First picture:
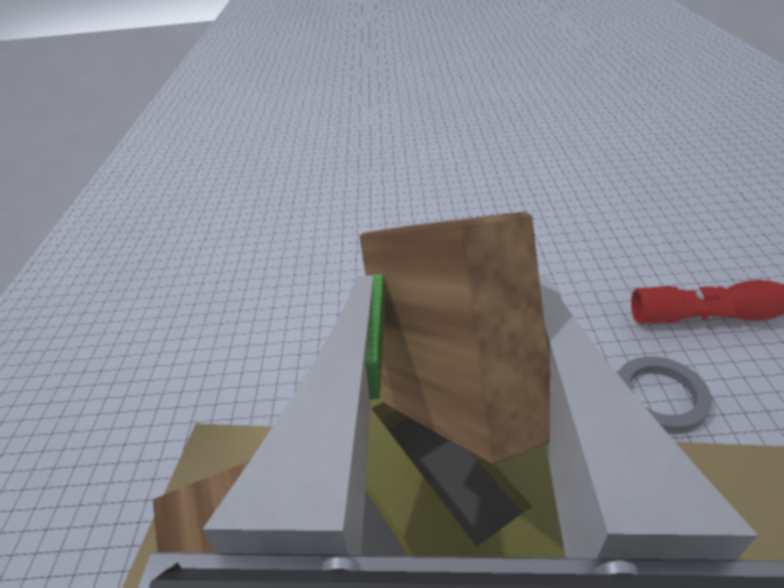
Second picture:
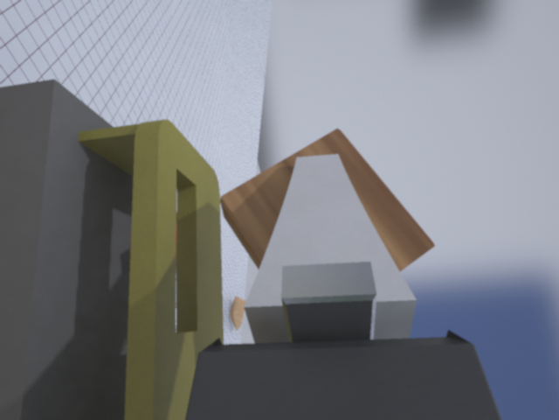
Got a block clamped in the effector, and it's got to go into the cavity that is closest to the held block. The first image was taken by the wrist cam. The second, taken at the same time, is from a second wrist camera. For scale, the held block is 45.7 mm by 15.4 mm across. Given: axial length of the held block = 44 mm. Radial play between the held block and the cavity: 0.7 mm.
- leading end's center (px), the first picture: [459, 421]
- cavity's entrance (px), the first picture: [444, 453]
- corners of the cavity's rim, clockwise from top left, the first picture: [370, 408], [419, 381], [532, 506], [476, 547]
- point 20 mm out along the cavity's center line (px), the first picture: [442, 405]
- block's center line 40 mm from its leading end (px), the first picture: [435, 242]
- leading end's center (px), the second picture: [261, 269]
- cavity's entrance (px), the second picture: [187, 250]
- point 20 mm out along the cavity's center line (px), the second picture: [251, 244]
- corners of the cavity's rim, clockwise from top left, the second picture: [176, 168], [196, 185], [197, 330], [175, 334]
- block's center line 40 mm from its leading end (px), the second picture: [368, 199]
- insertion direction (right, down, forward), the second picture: [-0.99, 0.10, 0.12]
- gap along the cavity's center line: 22.7 mm
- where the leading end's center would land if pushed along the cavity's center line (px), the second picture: [186, 275]
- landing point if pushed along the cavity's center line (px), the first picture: [459, 476]
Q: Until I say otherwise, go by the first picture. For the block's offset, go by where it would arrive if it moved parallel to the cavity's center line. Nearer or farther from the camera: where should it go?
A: farther
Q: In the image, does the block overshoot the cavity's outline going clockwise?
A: Yes.
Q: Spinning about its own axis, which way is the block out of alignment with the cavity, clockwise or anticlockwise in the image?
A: It's out clockwise.
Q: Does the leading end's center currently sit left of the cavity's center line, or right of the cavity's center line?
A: right
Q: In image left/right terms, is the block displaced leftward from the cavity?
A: No
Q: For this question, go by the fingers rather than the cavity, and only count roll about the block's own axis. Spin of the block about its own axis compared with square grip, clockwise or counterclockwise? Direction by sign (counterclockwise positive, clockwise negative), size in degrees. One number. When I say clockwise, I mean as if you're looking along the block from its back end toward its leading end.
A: +29
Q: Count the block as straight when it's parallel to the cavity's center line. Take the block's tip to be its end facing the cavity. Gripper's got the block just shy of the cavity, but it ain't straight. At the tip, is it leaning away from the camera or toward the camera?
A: Toward
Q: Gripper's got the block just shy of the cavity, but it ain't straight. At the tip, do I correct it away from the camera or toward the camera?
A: Away
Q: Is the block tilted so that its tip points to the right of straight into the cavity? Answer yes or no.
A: yes
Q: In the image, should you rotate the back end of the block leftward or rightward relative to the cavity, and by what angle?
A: Rightward, 6°
